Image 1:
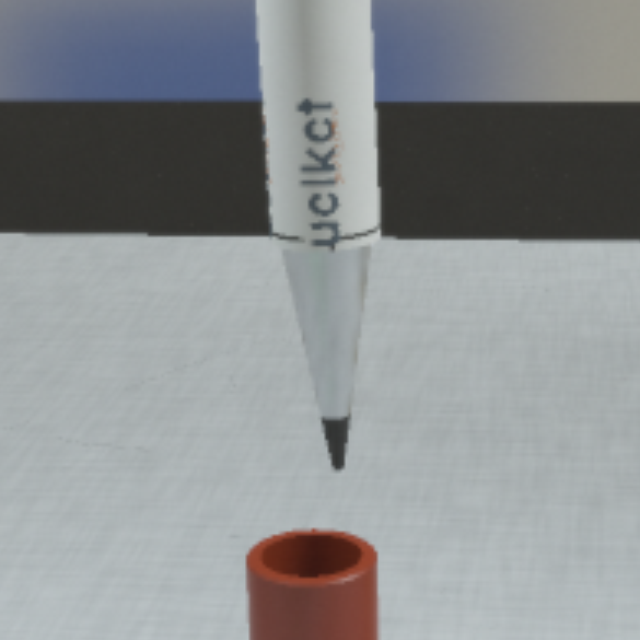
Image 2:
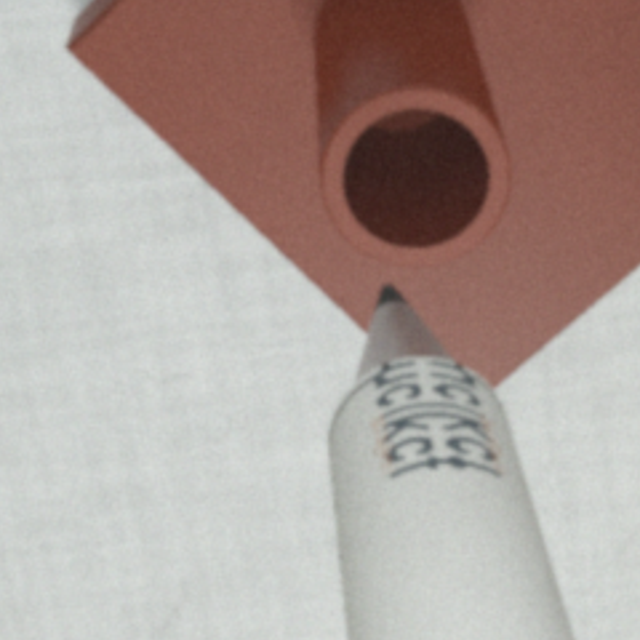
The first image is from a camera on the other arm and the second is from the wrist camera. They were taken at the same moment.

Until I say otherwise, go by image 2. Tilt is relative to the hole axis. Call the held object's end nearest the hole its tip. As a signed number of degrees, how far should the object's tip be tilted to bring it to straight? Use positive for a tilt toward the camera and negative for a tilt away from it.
+2°

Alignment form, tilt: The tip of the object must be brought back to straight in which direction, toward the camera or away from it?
The tip must be brought back 2° toward the camera.

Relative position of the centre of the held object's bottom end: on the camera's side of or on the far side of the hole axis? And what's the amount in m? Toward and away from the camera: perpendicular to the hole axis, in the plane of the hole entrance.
0.0054 m to the far side

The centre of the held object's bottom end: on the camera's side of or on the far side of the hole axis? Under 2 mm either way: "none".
far side

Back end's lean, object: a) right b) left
a

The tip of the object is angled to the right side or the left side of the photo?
It is angled to the left side.

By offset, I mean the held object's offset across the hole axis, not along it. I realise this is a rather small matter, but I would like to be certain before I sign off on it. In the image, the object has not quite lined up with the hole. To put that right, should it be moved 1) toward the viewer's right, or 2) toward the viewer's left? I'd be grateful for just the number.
1
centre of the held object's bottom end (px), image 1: [338, 469]
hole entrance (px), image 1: [311, 555]
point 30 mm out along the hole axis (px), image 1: [305, 379]
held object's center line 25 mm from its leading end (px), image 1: [329, 312]
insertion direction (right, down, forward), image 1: [0.02, 0.91, 0.41]
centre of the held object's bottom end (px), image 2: [388, 290]
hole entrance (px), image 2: [416, 179]
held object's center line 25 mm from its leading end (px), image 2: [408, 388]
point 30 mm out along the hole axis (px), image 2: [434, 286]
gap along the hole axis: 0.0171 m
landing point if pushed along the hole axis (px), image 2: [381, 230]
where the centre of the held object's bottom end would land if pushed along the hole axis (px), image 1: [340, 568]
